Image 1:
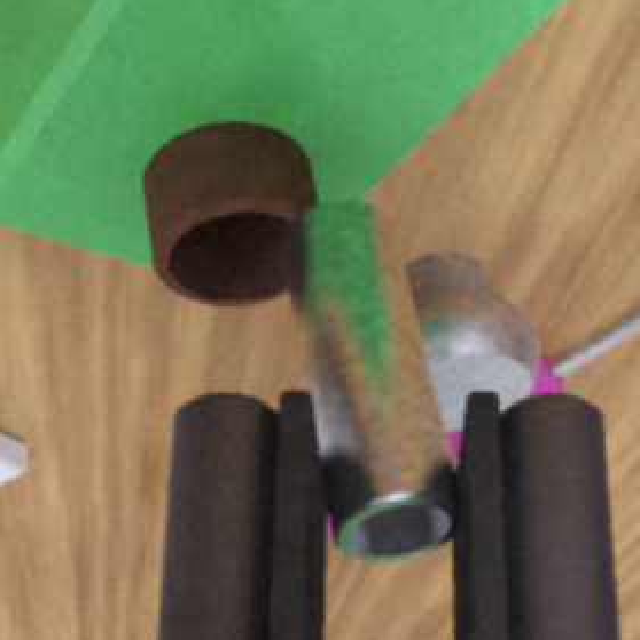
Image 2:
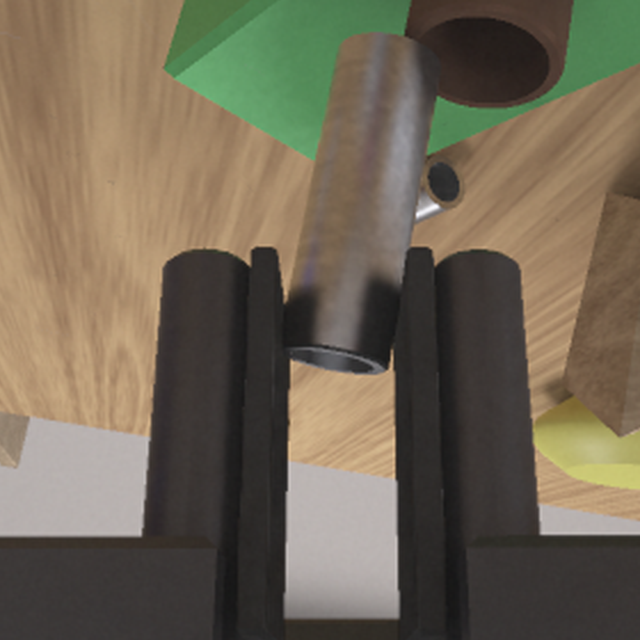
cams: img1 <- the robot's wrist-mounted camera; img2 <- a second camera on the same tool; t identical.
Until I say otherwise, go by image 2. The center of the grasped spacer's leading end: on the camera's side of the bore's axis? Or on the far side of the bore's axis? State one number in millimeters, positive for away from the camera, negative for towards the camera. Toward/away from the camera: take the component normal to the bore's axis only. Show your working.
Image 2: tip at [389, 62], bore at [481, 62]
Image 1: tip at [338, 242], bore at [241, 258]
Let g be the gap along the axis, d the offset away from image 2's camera, and s the offset to the right in image 2
s ≈ -8.6 mm
In image 2 it looks 1.1 mm out along the axis: 0.8 g + 0.6 d + 0.04 s = 1.1
In image 1 it looks -0.2 mm out along the axis: 0.8 g - 0.59 d = -0.2
Solving: g = 0.8 mm, d = 1.4 mm
Final answer: +1.4

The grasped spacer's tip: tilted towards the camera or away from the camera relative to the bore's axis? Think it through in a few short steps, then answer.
If it were straight, the grasped spacer would be seen about 54° from end-on
It's seen about 61° from end-on
Its rear end leans 61 - 54 = 7° away from the camera, so its tip points towards the camera
Final answer: towards

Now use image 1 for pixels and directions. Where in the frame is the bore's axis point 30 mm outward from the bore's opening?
[294, 570]

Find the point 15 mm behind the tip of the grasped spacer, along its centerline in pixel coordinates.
[367, 376]

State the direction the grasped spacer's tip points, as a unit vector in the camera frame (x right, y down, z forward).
[-0.18, -0.85, 0.50]

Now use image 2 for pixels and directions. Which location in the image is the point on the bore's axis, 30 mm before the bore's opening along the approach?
[430, 358]

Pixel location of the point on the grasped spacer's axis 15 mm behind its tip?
[361, 207]

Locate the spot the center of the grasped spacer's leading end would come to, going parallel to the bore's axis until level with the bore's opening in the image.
[390, 55]

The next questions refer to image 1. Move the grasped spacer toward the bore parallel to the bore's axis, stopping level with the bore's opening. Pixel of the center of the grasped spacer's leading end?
[337, 235]

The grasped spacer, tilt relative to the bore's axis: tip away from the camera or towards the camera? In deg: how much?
7° away
